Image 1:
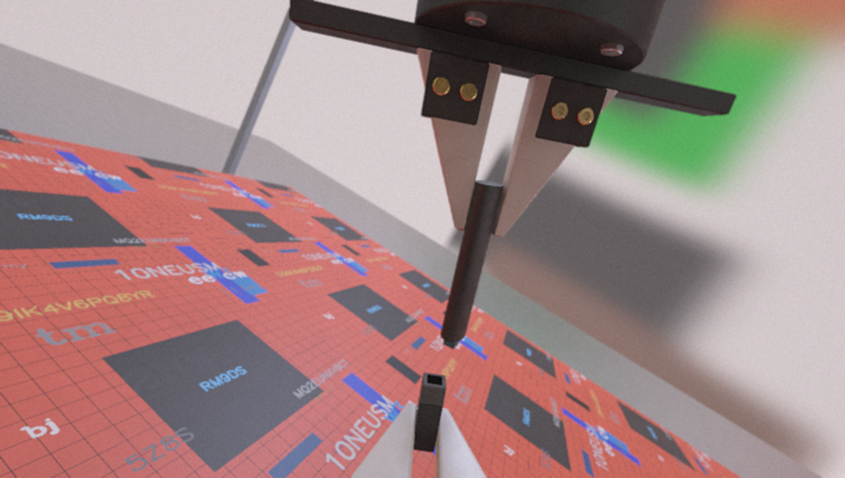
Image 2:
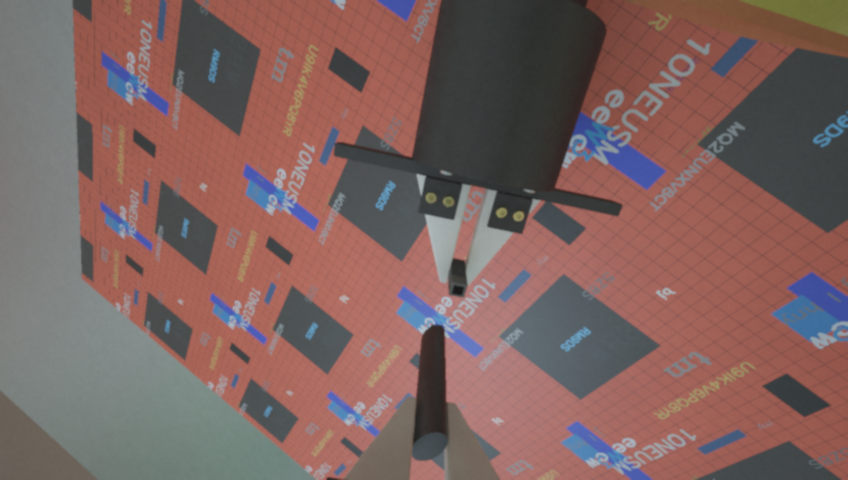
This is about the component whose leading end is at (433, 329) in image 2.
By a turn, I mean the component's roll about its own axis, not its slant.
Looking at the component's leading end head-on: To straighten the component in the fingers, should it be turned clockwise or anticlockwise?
Clockwise
